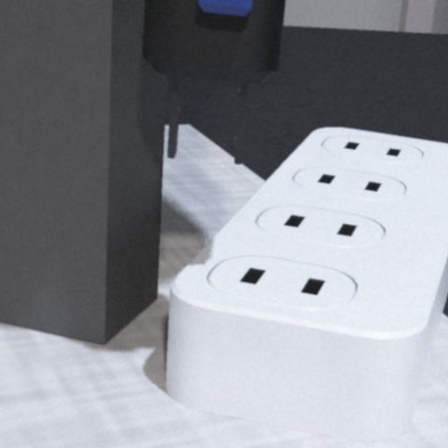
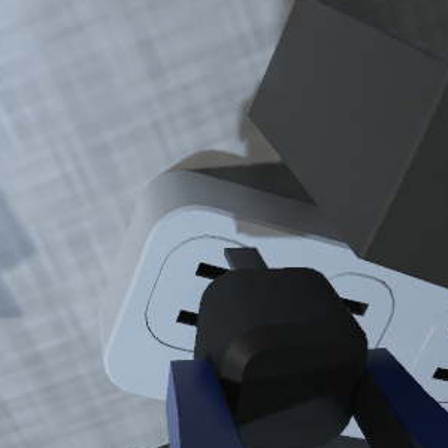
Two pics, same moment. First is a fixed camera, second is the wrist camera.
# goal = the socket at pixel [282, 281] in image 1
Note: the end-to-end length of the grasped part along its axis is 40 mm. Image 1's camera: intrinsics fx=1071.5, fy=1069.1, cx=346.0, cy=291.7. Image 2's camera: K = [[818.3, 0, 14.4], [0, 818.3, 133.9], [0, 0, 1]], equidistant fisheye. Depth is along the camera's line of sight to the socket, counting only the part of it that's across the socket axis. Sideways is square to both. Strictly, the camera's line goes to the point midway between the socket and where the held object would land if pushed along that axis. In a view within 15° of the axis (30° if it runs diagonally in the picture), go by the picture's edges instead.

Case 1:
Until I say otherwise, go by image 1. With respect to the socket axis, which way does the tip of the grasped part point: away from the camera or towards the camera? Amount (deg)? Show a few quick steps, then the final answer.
Tip at [205, 158]
20 mm back along its center line: [212, 54]
If it were straight, that would be at [211, 54]
The difference has a component of 1.0 px away from the camera
At about 1.08 px/mm, that's 1.0 / 1.08 = 0.9 mm
Its rear end leans asin(0.9 / 20) = 3° that way, so its tip points towards the camera
=> towards, 3 deg
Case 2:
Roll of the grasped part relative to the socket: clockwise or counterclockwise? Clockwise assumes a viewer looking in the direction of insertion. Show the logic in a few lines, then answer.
Across its tip, its midline runs from [168, 154] to [241, 161]
Matched to the socket, that would run from [170, 152] to [240, 163]
So it's rolled about 15° counterclockwise
=> counterclockwise
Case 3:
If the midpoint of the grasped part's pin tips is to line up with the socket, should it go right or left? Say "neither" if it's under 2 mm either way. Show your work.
Tip at [205, 158], socket at [282, 281]
Gap along the axis ≈ 24.5 mm
Pushed straight in, it lands at [198, 274]
Its miss has a component of 84.9 px left
Scale that way ≈ 4.94 px/mm
Offset = 84.9 / 4.94 = 17.2 mm
=> right
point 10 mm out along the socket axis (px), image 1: [287, 235]
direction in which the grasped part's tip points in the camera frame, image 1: [-0.12, 0.93, 0.35]
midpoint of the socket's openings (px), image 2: [204, 296]
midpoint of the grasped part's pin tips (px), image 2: [235, 279]
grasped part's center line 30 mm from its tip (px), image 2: [278, 365]
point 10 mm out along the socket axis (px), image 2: [211, 318]
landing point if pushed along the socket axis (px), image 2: [213, 228]
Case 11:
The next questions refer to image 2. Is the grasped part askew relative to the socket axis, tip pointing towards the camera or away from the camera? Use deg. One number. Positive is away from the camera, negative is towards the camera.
-2
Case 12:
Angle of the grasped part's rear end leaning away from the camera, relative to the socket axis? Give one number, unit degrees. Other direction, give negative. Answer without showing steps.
2
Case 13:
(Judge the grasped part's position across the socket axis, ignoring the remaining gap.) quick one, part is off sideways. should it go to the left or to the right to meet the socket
to the left
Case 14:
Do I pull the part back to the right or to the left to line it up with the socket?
left
